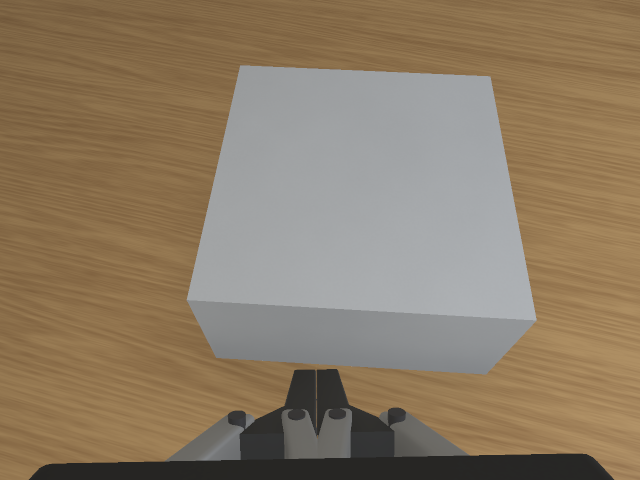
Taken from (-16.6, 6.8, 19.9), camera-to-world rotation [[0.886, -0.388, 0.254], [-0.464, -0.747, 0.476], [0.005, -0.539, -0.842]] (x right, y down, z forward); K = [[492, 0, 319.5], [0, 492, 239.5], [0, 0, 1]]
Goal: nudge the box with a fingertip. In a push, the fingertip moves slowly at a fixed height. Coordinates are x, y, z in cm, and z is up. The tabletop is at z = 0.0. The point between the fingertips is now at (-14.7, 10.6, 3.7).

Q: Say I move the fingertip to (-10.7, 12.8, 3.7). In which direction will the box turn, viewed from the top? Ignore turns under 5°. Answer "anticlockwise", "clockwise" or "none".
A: anticlockwise

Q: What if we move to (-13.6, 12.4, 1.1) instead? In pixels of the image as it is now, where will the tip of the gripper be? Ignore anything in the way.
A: (318, 362)

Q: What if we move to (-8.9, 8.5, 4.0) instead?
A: (502, 368)

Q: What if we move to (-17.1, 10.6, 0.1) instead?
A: (259, 454)
